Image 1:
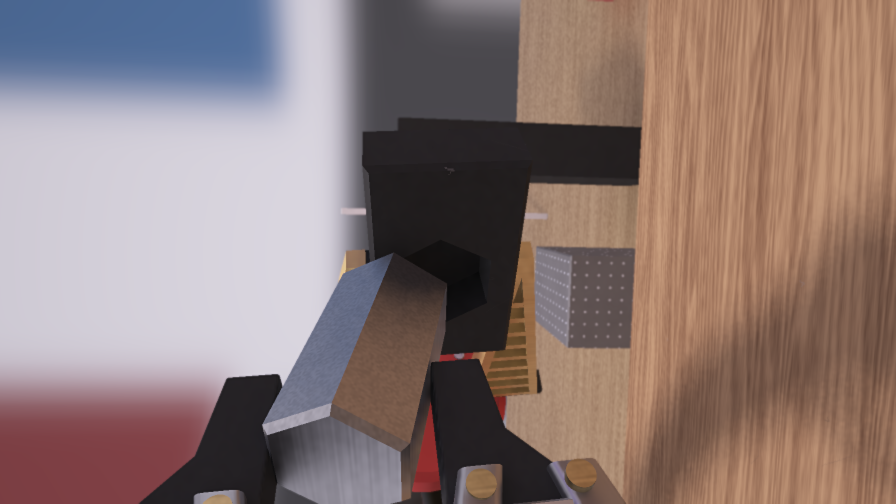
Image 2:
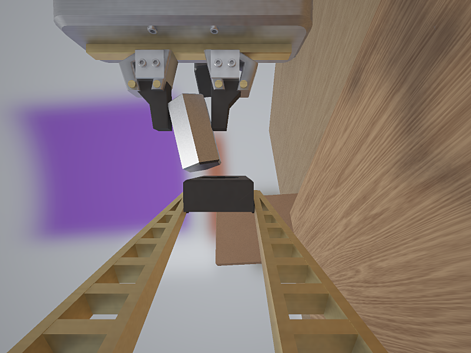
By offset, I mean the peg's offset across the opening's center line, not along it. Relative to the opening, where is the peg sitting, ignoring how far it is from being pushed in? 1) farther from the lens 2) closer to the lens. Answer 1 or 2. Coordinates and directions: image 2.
1
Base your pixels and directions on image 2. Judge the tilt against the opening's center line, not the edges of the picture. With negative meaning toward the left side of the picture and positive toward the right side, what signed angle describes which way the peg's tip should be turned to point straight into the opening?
-13°
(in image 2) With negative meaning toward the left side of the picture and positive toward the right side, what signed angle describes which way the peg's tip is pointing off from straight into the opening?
+13°
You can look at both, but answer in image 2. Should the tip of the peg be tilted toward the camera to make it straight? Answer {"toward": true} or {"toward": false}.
{"toward": false}
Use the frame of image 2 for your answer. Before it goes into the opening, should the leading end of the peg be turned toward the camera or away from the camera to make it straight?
away
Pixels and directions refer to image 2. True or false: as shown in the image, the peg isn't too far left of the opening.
False
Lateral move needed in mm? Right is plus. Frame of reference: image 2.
10.1 mm
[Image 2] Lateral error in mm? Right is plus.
-10.1 mm
